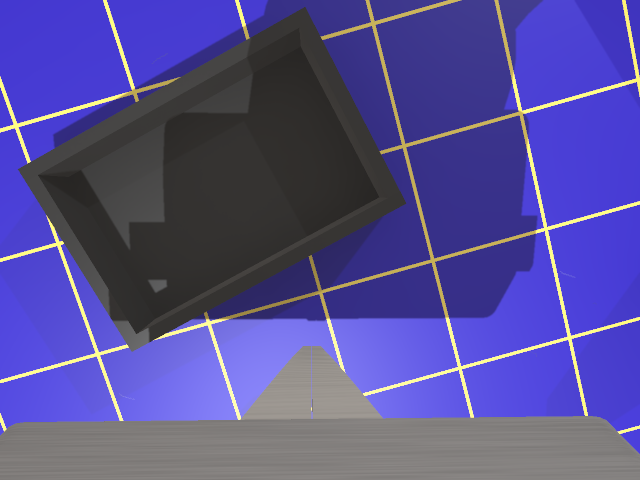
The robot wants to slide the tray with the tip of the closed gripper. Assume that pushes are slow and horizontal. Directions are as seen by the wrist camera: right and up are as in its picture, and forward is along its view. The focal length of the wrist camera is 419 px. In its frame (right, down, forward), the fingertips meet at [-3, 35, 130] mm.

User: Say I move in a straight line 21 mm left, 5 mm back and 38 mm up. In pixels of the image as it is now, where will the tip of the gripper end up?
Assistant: [240, 228]

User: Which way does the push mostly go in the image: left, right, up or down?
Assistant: up

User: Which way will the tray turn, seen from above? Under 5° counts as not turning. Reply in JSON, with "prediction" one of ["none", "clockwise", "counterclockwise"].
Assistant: {"prediction": "none"}

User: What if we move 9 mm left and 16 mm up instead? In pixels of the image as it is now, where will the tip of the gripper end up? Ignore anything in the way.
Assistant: [282, 300]
